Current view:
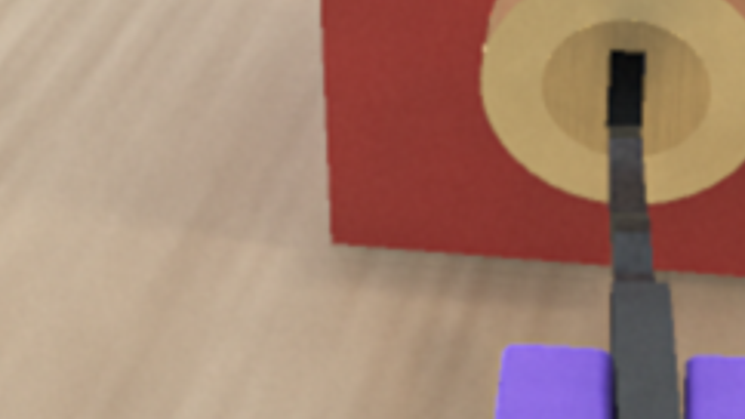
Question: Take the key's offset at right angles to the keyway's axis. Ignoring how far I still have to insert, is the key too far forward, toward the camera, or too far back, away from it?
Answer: It's too far back.
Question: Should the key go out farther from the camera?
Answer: No
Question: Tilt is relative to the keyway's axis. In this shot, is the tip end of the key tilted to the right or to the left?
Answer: It's tilted to the left.
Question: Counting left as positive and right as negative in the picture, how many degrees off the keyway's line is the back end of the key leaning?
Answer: -3.9°
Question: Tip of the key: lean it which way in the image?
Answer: Right
